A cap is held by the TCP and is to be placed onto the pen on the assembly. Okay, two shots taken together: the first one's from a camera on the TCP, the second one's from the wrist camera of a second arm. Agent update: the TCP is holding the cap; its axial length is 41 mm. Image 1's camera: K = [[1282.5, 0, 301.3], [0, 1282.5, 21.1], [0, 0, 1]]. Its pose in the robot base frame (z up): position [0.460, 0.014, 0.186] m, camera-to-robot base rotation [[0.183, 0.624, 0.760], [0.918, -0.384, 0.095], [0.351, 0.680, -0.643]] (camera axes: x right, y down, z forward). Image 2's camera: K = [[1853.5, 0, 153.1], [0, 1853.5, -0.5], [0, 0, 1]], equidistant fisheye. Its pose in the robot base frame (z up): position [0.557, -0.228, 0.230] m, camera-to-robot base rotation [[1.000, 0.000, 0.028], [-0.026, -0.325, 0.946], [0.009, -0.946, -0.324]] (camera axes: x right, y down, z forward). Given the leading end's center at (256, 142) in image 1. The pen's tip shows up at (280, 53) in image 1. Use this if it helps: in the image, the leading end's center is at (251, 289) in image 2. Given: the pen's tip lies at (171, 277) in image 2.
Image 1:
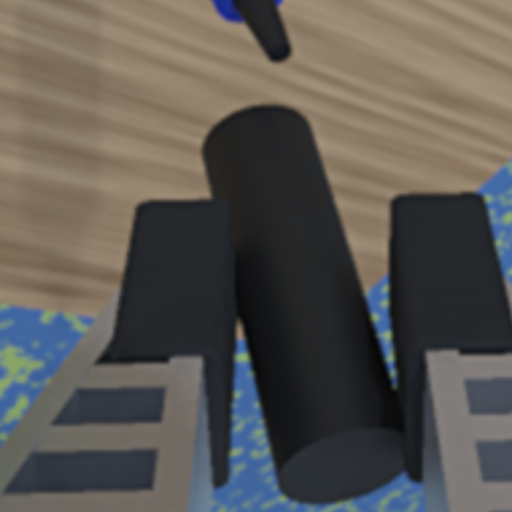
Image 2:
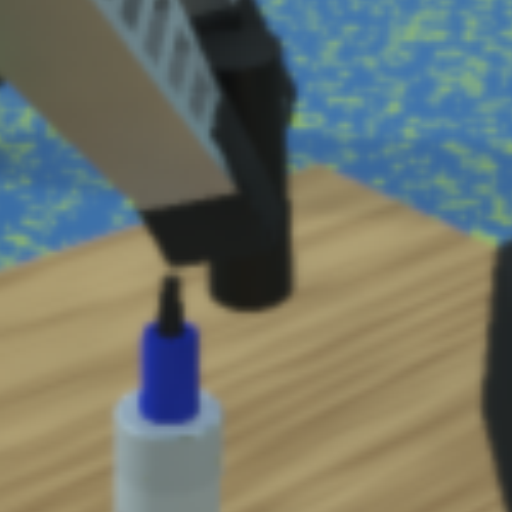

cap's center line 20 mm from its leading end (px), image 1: (295, 283)
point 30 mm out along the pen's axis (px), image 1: (390, 278)
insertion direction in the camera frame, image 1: [-0.35, -0.68, 0.64]
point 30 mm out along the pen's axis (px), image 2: (173, 95)
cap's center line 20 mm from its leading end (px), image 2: (244, 175)
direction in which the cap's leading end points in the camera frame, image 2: [0.08, 0.90, 0.43]
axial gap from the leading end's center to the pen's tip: 1.0 mm
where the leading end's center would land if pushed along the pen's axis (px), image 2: (251, 294)
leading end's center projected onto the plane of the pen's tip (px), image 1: (254, 135)
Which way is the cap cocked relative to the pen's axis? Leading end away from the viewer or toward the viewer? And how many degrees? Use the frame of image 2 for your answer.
away, 7 degrees
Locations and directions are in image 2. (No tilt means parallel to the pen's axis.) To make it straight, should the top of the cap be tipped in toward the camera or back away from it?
It should be tipped 7 degrees back away from the camera.
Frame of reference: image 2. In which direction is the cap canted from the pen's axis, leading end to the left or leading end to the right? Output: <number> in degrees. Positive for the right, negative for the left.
5
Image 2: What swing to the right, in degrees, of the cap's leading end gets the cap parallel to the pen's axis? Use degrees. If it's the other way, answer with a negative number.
-5
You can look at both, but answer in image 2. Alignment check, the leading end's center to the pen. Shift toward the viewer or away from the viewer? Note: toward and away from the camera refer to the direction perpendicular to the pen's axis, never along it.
away
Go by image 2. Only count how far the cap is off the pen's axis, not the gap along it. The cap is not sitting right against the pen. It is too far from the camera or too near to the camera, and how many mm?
Too near to the camera, by 5.0 mm.
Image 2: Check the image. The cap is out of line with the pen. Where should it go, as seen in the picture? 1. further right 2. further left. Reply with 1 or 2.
2
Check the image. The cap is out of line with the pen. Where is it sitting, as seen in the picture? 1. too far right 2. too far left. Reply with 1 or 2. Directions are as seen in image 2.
1
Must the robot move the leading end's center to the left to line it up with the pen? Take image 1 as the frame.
no
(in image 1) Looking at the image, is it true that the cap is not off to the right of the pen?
Yes
